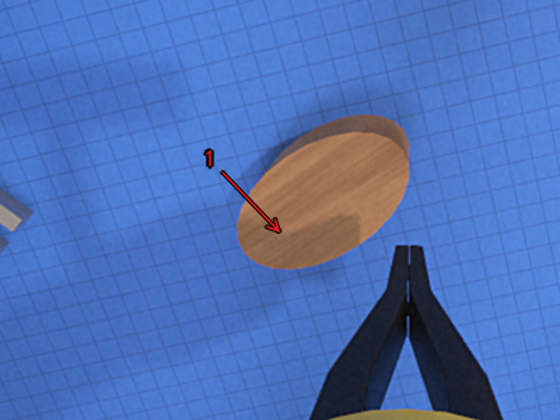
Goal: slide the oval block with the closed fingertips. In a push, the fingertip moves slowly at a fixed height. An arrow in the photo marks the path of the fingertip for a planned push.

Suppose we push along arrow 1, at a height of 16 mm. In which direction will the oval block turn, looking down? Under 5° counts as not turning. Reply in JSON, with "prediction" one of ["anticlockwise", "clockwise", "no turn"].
{"prediction": "anticlockwise"}
